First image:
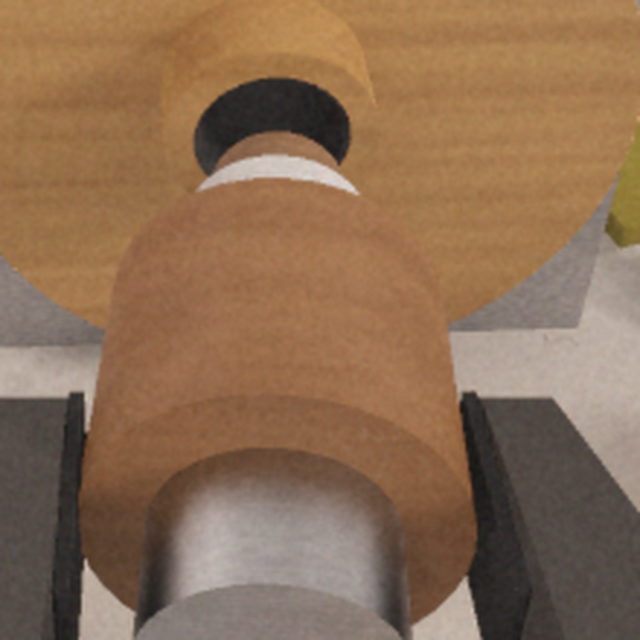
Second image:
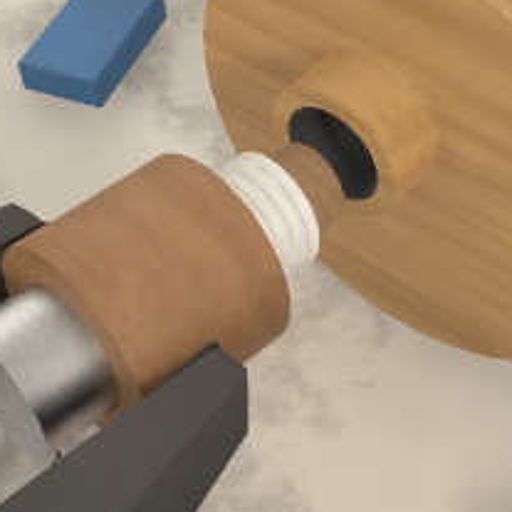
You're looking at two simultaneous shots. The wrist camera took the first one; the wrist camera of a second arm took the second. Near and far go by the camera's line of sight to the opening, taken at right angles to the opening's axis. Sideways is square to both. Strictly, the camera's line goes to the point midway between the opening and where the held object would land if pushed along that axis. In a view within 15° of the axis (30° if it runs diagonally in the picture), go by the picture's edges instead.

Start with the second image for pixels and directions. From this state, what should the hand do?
Tilt the grasped piece's rear end 8° toward the bottom of the picture, pivoting on its tip. Shift the grasped piece 1 mm toward the top of the picture and 2 mm to the near side. Then push it straight in.
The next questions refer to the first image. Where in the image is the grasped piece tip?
(277, 182)
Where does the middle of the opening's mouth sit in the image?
(272, 140)
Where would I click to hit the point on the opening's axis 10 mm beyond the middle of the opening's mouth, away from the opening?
(280, 198)
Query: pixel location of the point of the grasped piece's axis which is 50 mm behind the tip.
(272, 557)
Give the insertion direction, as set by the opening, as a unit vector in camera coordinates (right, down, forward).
[-0.03, -0.61, 0.79]
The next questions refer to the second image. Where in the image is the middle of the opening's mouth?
(332, 154)
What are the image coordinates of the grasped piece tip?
(312, 182)
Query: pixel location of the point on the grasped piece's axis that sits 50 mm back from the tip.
(59, 355)
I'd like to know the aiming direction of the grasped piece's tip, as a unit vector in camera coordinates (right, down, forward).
[0.72, -0.50, 0.49]
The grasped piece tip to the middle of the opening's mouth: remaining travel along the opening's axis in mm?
5 mm
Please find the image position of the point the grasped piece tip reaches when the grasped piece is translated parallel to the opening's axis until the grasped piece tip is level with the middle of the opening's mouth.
(333, 163)
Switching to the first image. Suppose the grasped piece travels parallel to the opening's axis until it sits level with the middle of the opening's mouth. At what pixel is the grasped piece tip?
(272, 152)
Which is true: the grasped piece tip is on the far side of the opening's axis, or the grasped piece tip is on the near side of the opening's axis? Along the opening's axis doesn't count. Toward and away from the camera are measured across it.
far side
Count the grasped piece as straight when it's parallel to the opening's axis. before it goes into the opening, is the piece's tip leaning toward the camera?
no
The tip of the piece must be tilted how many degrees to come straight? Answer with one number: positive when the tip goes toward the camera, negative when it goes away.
+6°
